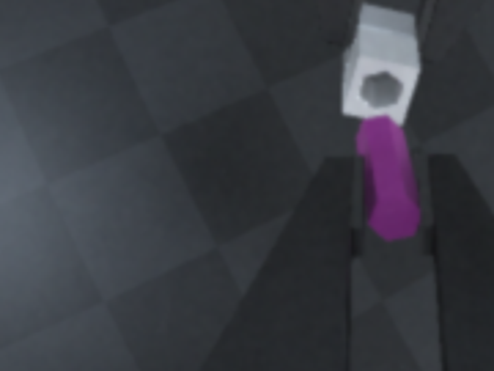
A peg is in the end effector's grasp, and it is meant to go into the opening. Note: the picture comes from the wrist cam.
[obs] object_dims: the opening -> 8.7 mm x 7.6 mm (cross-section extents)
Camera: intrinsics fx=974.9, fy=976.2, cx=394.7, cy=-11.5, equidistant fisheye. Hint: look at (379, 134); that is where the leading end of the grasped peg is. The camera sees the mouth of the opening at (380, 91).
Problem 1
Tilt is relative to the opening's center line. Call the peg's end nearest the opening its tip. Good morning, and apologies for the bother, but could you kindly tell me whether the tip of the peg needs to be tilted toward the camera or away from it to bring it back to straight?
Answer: Toward
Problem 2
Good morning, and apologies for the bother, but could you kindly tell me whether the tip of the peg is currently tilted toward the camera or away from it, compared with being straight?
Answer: Away
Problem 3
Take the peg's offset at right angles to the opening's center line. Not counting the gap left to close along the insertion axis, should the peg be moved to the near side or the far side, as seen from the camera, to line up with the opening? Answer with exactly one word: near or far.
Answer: near
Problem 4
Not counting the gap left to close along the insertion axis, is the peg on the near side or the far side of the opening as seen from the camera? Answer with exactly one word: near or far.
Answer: far
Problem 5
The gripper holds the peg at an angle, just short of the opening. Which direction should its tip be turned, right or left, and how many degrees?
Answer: Right, 4 degrees
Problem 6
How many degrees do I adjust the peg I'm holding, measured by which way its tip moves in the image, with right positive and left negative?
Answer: 4°
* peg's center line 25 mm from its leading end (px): (392, 202)
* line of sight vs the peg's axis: 25°
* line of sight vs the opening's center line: 31°
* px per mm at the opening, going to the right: 5.4
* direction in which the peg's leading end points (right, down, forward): [-0.10, -0.28, 0.95]
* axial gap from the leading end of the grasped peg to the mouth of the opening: 12 mm
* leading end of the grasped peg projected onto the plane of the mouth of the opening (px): (377, 99)
